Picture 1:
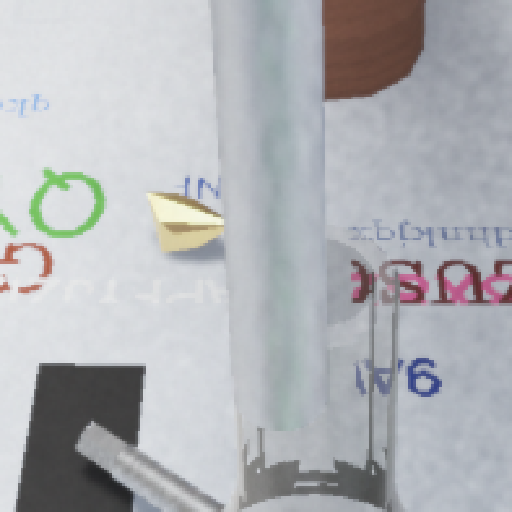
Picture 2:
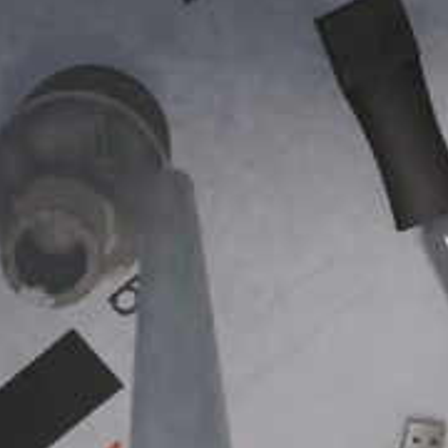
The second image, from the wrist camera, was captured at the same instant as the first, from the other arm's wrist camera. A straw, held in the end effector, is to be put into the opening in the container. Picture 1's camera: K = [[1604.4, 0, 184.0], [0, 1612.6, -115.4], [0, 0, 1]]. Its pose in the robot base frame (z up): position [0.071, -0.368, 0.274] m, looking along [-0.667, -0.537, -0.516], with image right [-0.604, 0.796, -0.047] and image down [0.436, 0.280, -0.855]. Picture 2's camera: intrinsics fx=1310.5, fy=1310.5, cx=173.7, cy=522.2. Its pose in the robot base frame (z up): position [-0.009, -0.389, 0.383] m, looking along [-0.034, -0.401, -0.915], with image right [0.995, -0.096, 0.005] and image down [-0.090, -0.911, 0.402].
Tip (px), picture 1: (280, 392)
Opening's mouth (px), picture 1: (314, 280)
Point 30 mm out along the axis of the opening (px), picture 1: (312, 57)
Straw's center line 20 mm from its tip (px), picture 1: (274, 228)
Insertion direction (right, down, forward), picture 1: [0.05, 0.86, 0.52]
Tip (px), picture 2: (169, 193)
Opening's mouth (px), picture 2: (51, 258)
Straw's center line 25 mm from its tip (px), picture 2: (170, 223)
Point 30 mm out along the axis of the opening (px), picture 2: (36, 299)
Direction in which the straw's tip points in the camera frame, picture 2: [-0.01, -0.41, 0.91]
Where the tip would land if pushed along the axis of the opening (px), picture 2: (169, 183)
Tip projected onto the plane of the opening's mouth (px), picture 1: (282, 472)
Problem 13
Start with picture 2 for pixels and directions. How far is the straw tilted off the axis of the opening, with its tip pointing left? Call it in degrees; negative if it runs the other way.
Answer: 0
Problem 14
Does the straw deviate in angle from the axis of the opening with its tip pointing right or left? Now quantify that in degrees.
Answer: 0°
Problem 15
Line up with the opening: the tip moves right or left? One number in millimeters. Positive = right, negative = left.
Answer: -21.3
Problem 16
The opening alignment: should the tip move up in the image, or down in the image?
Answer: Down
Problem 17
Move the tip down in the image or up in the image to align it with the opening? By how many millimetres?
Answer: 13.3 mm down
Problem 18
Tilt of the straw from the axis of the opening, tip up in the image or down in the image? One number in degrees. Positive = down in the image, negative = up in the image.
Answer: -1
